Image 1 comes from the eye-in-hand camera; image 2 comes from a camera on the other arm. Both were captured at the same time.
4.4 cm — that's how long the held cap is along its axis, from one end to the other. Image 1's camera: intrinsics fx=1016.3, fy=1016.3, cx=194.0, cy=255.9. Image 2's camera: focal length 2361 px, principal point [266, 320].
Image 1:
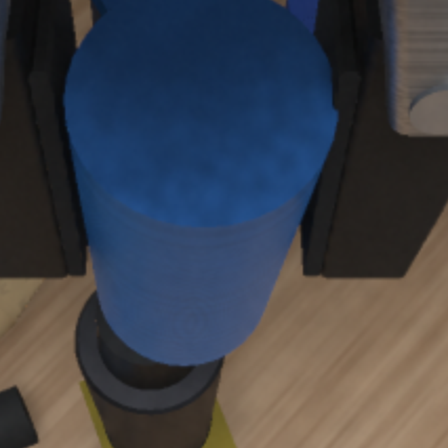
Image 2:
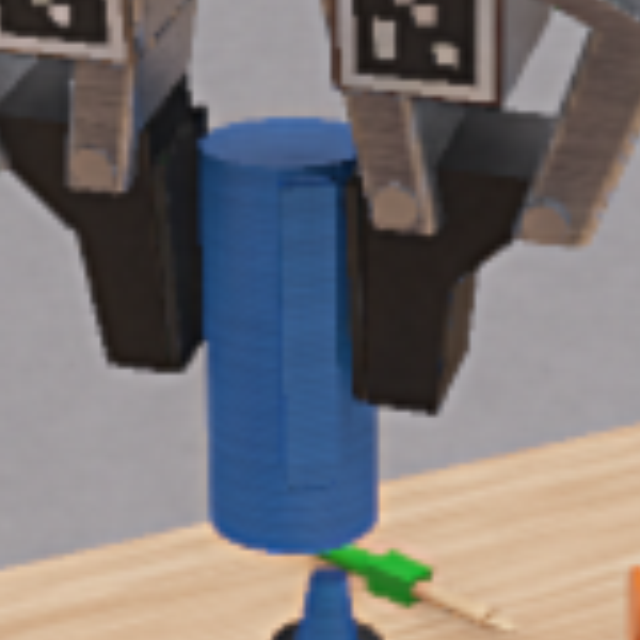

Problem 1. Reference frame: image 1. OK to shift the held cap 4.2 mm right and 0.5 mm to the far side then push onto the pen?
No. That move goes the wrong way. Move the held cap 4.2 mm left and 0.5 mm to the far side. Then guide it straight on.
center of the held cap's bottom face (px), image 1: [183, 281]
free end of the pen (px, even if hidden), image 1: [146, 294]
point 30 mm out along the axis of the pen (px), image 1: [138, 200]
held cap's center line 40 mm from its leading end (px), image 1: [199, 126]
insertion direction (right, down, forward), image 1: [-0.02, 0.31, 0.95]
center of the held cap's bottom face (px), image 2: [293, 518]
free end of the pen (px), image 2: [328, 576]
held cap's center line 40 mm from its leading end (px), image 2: [288, 181]
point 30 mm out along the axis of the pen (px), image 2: [330, 330]
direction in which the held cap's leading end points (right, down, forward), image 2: [0.02, 0.94, 0.35]
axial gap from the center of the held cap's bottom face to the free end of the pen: 6.4 mm
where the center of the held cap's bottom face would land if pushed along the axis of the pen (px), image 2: [293, 569]
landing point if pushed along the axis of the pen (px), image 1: [182, 297]
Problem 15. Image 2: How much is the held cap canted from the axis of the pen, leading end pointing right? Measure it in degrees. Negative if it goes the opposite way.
1.1
